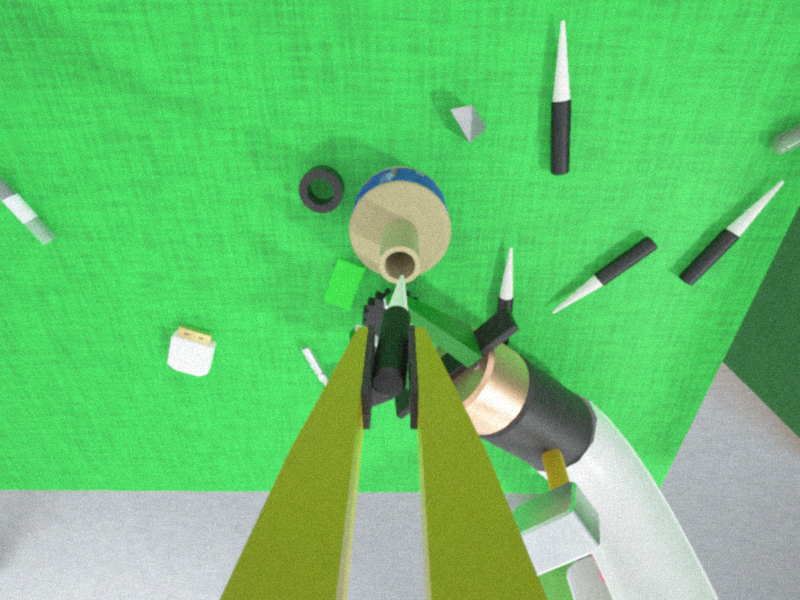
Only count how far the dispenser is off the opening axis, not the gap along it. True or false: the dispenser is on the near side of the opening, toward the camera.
True
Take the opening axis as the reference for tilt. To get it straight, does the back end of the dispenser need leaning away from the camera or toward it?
Away from the camera
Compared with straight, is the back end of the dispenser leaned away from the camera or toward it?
Toward the camera
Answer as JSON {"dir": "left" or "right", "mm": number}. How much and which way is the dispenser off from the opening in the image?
{"dir": "right", "mm": 1}
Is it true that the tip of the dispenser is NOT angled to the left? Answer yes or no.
yes
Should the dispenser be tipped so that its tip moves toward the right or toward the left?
Its tip should move toward the left.
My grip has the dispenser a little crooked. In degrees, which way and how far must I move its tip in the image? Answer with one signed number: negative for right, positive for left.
3°
